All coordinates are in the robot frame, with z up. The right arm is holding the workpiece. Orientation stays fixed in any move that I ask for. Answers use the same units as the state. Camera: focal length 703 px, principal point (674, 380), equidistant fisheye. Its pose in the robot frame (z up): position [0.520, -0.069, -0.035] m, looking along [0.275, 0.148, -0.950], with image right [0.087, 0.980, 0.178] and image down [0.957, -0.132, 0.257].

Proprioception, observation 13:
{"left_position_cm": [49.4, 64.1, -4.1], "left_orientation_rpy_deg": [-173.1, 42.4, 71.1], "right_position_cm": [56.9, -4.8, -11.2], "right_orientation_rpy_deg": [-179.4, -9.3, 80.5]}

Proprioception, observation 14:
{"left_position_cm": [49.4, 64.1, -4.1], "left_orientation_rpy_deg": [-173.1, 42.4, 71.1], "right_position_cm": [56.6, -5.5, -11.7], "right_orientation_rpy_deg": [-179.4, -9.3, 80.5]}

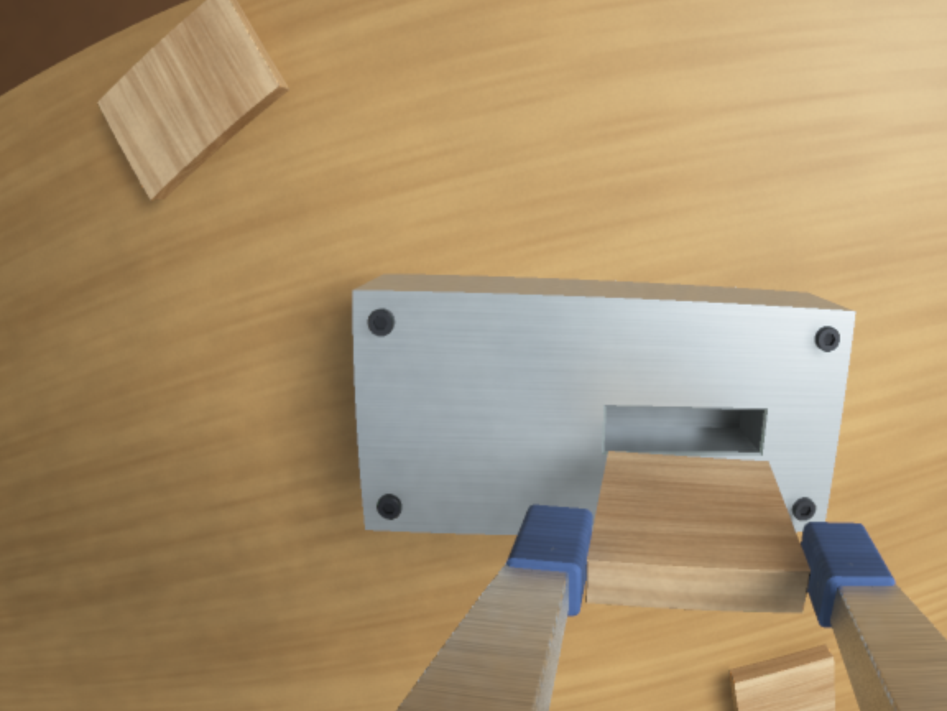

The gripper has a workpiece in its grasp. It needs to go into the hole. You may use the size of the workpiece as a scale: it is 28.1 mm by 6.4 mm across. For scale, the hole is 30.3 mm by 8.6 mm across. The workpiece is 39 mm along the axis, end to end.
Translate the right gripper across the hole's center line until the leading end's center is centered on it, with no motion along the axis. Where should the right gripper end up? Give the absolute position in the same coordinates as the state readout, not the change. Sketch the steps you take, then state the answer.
Now at [56.6, -5.5, -11.7]
Move by [-0.4, 0.2, 0.0]
x: 56.6 - 0.4 = 56.2
y: -5.5 + 0.2 = -5.3
z: -11.7 + 0.0 = -11.7
So: [56.2, -5.3, -11.7]
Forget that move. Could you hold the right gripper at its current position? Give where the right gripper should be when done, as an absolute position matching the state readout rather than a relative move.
[56.6, -5.5, -11.7]
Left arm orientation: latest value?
[-173.1, 42.4, 71.1]
